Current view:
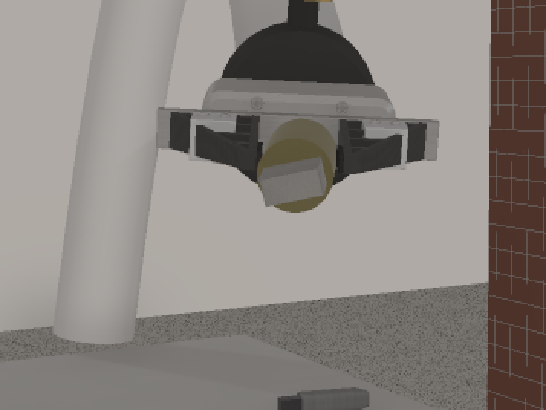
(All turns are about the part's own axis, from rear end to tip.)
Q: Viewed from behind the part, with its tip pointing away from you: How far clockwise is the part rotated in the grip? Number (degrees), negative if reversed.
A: +15
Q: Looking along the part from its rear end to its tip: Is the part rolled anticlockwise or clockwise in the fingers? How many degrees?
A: 15° clockwise
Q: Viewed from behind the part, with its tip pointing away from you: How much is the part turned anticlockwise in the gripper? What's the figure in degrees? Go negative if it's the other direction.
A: -15
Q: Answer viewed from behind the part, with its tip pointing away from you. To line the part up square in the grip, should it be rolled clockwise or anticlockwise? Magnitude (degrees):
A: 15° anticlockwise
